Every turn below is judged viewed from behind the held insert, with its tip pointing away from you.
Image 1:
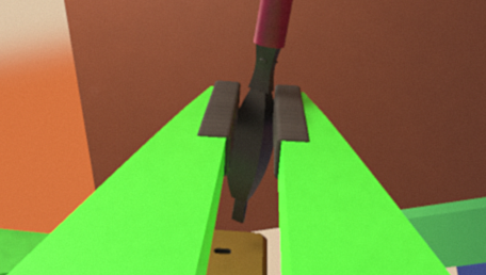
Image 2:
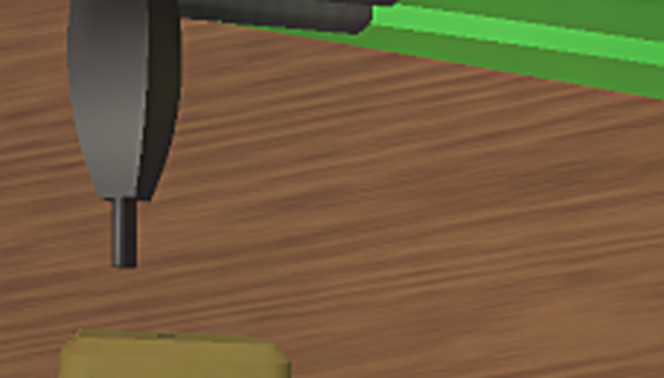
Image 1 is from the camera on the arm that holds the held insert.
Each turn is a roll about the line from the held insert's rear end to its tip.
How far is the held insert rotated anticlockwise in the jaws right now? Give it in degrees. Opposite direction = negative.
-26
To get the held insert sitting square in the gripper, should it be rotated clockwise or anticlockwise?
Anticlockwise
